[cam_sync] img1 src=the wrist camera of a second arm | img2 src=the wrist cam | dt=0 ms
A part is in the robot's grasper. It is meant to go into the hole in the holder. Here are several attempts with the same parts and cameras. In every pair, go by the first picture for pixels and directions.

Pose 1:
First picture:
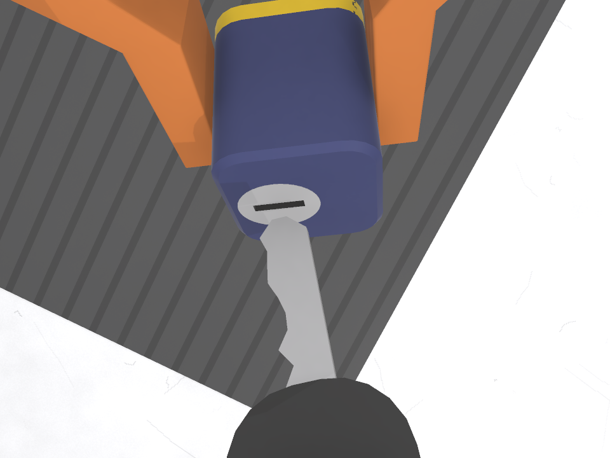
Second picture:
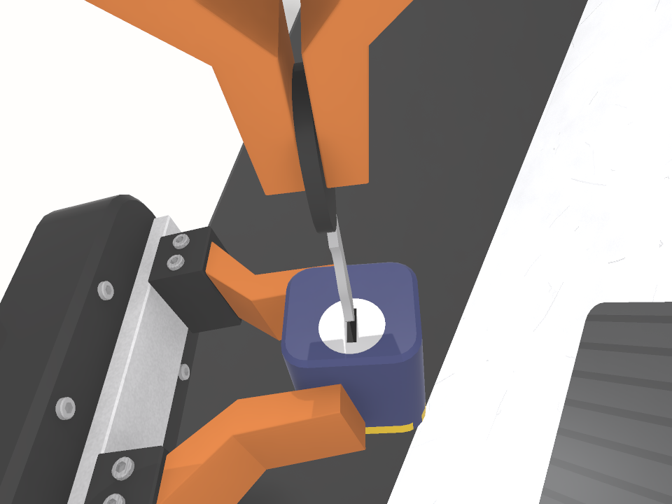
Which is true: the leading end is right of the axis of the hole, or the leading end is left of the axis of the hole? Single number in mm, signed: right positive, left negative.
0.1
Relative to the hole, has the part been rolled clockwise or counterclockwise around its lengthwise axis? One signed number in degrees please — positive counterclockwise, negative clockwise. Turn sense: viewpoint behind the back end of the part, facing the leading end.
3
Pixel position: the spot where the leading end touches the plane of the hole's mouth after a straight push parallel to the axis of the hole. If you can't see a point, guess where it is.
[279, 205]
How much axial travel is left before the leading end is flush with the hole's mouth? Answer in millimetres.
3.0 mm

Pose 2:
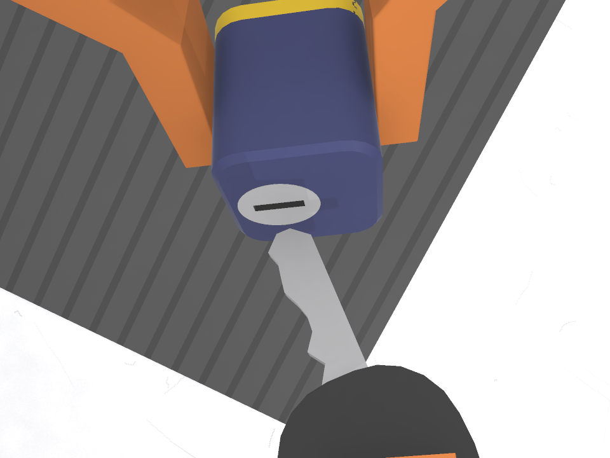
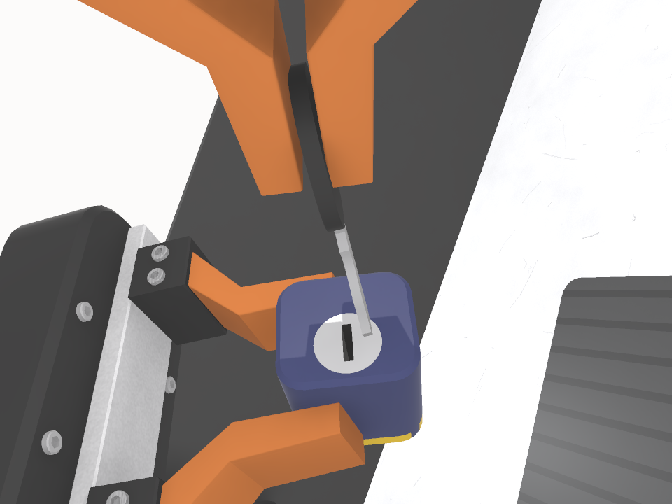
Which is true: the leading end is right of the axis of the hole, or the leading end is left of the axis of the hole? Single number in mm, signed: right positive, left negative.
0.7
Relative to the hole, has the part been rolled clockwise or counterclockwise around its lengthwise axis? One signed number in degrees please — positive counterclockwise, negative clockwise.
4
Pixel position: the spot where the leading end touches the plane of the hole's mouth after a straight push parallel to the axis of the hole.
[283, 217]
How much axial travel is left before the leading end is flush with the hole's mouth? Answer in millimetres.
3.3 mm

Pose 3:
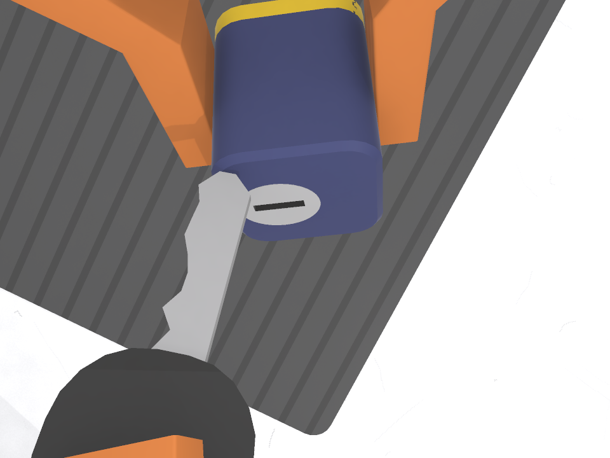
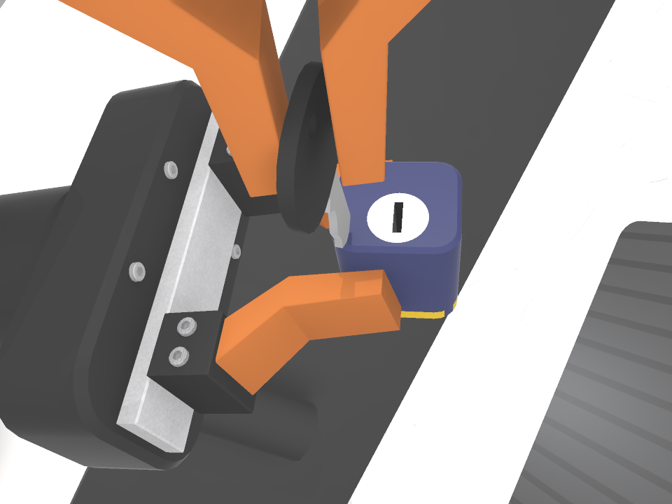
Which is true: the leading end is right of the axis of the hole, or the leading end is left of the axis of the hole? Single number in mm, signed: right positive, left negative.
-8.4
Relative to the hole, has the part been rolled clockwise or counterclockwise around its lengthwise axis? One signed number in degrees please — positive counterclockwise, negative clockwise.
-9
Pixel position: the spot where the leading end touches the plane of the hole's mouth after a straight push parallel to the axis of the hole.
[228, 172]
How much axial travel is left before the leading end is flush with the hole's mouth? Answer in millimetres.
0.5 mm
